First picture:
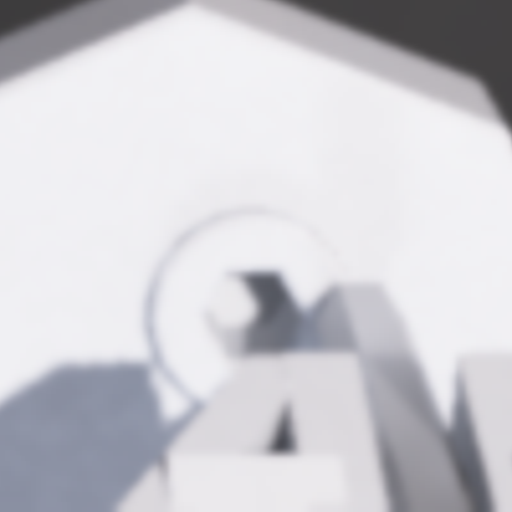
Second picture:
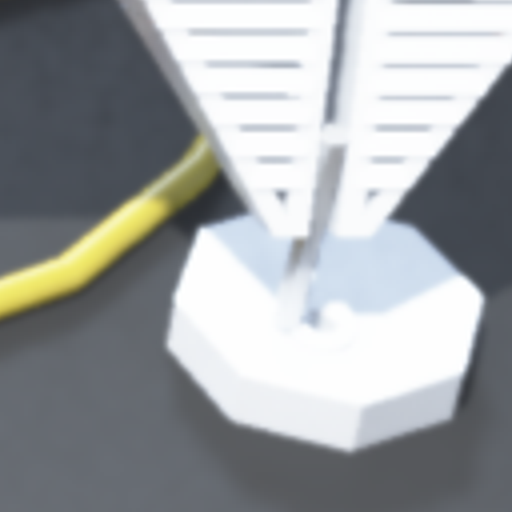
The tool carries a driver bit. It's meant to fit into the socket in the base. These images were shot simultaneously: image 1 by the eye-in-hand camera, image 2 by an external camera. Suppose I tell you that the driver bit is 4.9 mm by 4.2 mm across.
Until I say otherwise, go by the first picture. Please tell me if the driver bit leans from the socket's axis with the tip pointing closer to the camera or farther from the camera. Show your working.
Tip at (361, 318)
20 mm back along its center line: (403, 447)
If it were straight, that would be at (413, 475)
The difference has a component of 29.3 px closer to the camera
At about 21.27 px/mm, that's 29.3 / 21.27 = 1.4 mm
Its back end leans asin(1.4 / 20) = 4° that way, so its tip points farther from the camera
=> Farther

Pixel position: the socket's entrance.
(254, 319)

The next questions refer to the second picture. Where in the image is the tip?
(286, 321)

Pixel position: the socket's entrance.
(322, 322)

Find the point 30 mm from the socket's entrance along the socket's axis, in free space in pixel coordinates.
(355, 168)

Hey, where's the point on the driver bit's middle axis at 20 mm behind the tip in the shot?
(311, 225)

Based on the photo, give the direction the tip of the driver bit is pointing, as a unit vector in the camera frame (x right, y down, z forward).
[-0.11, 0.71, 0.70]

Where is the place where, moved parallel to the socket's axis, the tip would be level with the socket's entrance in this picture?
(286, 322)

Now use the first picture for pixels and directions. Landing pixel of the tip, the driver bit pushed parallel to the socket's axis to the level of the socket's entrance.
(360, 316)

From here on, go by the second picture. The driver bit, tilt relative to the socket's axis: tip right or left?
Left

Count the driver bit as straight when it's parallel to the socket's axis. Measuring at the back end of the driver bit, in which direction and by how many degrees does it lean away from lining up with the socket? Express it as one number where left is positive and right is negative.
-2°
